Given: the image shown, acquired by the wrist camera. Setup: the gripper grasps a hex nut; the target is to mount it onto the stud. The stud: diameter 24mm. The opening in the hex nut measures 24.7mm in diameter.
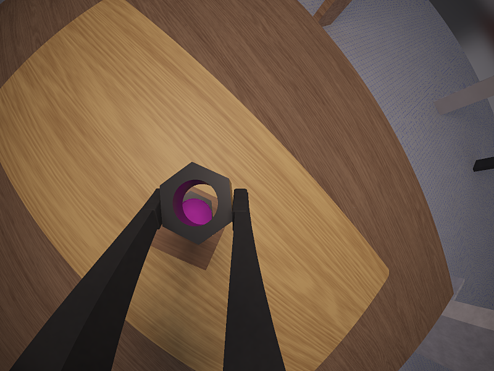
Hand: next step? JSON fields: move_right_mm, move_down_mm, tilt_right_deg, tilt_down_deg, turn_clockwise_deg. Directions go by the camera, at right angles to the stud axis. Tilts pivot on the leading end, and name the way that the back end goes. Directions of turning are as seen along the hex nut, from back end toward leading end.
{"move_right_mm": -4.2, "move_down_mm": 7.7, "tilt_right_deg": 14, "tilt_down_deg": 1, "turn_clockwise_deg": 0}
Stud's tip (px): (194, 216)
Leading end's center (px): (201, 204)
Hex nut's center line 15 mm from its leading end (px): (196, 203)
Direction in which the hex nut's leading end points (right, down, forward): [-0.01, 0.11, 0.99]
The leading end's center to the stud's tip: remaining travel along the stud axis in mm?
Unclear from nearly end-on: roughly 0 to 15 mm. A side view would settle it.
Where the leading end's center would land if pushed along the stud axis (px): (200, 204)
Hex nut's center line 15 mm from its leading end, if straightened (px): (203, 203)
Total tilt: 14 degrees
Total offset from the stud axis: 9 mm
